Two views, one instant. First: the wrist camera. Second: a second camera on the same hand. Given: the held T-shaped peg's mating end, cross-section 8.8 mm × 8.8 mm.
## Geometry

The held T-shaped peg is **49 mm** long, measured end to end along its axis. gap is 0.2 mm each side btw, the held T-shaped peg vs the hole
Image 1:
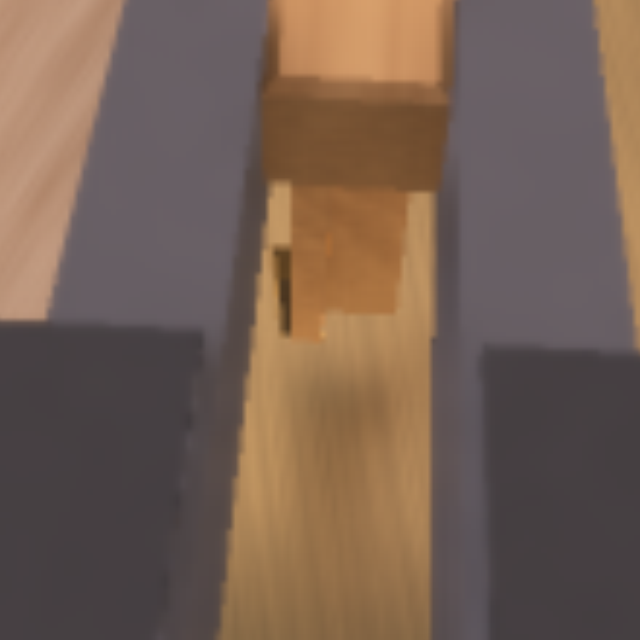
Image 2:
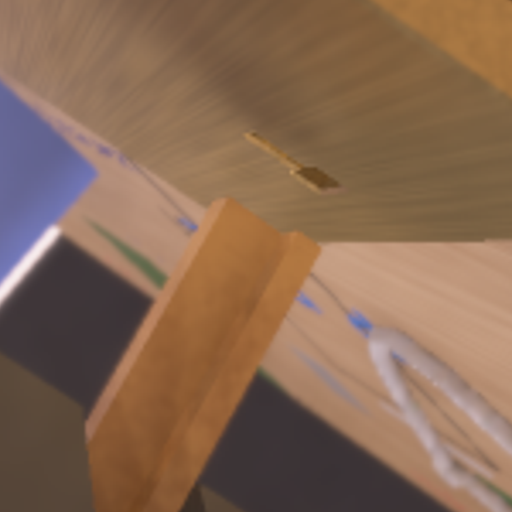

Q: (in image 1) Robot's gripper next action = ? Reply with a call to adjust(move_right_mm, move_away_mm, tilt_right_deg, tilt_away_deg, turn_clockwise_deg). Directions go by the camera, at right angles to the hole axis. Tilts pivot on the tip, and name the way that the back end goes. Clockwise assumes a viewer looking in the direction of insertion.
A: adjust(-1.3, 6.3, 0, 14, -9)
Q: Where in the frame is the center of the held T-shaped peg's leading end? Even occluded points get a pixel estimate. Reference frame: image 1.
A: (345, 294)
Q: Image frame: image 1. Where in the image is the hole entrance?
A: (330, 285)
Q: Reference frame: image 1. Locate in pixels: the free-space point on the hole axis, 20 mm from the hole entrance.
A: (337, 142)
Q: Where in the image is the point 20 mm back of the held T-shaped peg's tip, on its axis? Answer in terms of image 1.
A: (351, 195)
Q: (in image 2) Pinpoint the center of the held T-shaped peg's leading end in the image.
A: (259, 226)
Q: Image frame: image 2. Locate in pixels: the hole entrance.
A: (291, 163)
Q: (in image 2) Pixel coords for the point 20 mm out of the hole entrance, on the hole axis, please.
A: (172, 340)
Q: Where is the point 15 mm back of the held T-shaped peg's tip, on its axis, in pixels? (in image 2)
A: (179, 369)
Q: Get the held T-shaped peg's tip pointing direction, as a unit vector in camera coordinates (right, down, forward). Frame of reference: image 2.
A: [0.50, -0.84, 0.20]
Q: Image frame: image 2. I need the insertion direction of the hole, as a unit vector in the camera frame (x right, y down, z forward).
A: [0.56, -0.83, -0.03]
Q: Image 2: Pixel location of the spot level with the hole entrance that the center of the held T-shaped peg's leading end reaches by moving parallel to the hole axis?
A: (306, 156)
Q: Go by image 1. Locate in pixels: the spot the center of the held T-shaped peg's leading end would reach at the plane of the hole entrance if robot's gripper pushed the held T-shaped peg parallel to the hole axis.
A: (342, 344)
